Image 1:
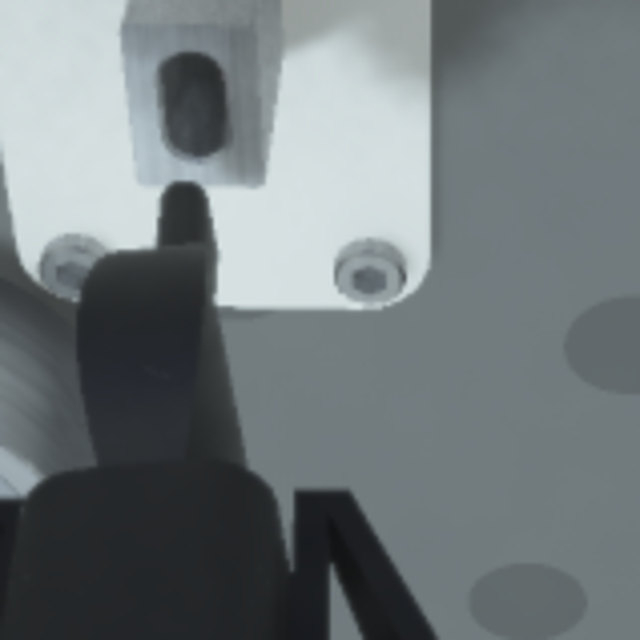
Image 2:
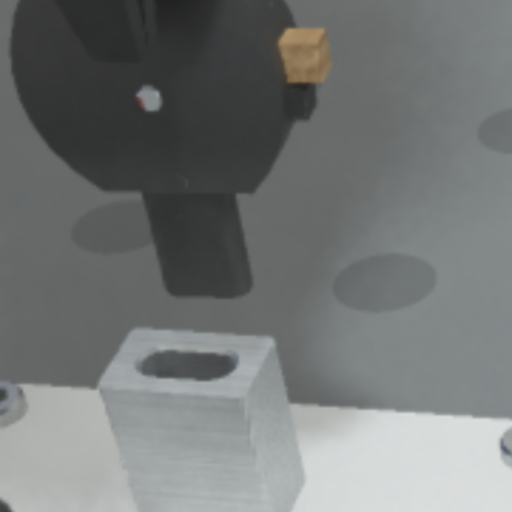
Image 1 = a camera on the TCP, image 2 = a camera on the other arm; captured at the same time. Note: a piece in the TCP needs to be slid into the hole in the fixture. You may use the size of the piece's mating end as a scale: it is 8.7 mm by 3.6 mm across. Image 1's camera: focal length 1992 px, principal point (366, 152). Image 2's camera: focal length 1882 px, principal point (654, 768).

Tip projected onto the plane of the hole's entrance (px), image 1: (203, 153)
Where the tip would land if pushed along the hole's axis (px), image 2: (229, 363)

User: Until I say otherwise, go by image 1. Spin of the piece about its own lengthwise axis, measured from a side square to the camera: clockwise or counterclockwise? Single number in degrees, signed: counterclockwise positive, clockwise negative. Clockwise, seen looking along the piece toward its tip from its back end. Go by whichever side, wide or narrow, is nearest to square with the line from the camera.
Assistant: 12.6

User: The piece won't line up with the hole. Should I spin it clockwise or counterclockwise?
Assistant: Spin it 4.6° clockwise.

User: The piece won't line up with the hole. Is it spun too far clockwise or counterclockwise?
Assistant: It's spun 4.6° too far counterclockwise.
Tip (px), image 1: (190, 223)
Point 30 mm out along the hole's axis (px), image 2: (107, 75)
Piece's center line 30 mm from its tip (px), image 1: (163, 531)
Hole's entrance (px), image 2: (186, 362)

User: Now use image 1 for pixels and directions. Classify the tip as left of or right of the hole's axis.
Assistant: Right
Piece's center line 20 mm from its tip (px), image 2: (164, 85)
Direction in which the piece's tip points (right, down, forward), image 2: [0.04, 0.72, 0.69]
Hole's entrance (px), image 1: (194, 108)

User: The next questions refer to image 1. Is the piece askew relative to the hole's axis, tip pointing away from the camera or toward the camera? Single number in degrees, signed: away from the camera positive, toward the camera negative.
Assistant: 0.9

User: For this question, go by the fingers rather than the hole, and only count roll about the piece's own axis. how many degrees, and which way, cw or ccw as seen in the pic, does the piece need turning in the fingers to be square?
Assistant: 4.6° cw

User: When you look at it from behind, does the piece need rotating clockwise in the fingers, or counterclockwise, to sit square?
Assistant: clockwise

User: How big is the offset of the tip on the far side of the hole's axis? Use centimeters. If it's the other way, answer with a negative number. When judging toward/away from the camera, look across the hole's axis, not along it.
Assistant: 0.41

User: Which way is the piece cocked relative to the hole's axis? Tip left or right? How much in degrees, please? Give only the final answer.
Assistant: Left, 3.5°

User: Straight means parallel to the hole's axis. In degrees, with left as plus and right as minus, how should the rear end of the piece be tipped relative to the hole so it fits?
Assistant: +3.5°
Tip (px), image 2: (209, 288)

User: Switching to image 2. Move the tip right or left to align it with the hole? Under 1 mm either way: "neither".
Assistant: Left

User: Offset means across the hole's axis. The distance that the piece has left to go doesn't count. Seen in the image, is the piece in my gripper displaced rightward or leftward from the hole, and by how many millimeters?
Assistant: Rightward, 4.0 mm

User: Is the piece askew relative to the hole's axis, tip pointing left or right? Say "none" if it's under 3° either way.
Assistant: none

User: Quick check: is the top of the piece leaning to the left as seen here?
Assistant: No.
